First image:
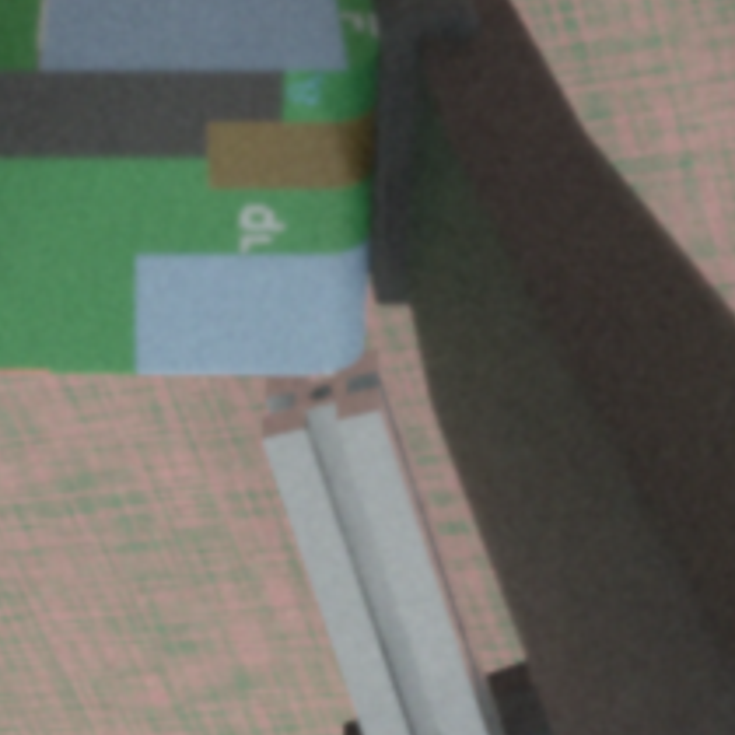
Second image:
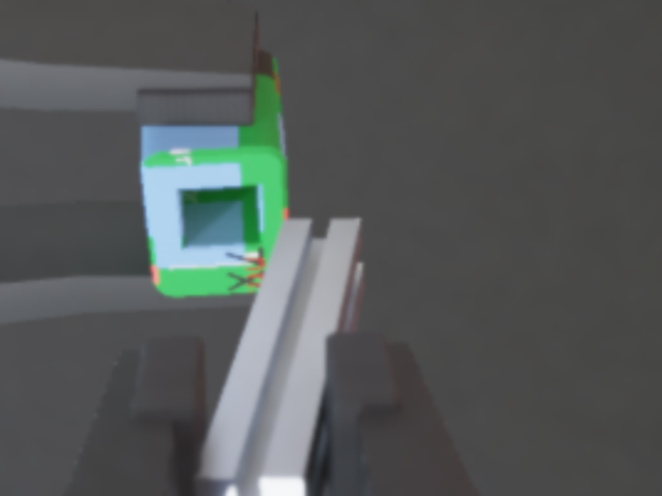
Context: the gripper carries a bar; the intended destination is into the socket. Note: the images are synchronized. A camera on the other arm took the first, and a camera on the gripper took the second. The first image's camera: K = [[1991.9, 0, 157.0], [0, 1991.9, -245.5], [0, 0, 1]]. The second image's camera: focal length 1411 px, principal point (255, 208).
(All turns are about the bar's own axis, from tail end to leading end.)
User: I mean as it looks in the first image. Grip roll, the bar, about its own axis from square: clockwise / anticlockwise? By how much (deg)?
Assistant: 3° clockwise
